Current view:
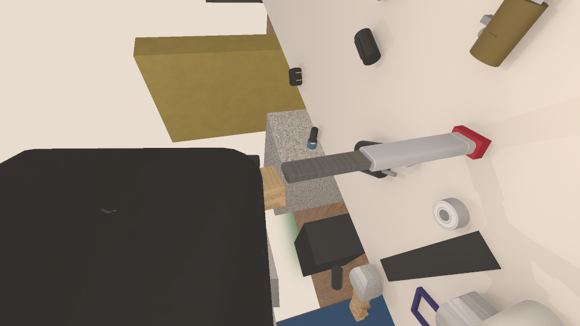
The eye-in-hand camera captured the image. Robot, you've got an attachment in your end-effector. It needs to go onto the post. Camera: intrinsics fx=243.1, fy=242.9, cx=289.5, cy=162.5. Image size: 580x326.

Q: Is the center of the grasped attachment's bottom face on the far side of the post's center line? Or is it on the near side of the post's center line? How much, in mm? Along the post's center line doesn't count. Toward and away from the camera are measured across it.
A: Unclear from this view: probably between 1 mm to the near side and 10 mm to the far side. A closer look or another angle would help.
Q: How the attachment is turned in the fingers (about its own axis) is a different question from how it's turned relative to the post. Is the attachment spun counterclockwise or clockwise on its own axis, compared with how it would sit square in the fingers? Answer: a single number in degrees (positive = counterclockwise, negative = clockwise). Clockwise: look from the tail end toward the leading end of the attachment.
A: 0
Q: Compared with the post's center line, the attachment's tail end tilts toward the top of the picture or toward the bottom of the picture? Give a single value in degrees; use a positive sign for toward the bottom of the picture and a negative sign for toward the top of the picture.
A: 2
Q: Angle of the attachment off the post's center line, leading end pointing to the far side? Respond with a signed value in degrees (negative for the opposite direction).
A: 2
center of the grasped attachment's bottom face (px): [279, 184]
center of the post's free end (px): [283, 173]
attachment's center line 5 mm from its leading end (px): [270, 186]
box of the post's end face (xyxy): [281, 165, 286, 180]
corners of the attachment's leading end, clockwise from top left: [273, 164], [285, 186], [286, 206], [274, 182]
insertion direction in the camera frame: [0.96, -0.15, 0.24]
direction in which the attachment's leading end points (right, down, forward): [0.94, -0.18, 0.27]
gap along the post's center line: 3 mm
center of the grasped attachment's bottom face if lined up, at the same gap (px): [278, 173]
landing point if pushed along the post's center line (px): [284, 183]
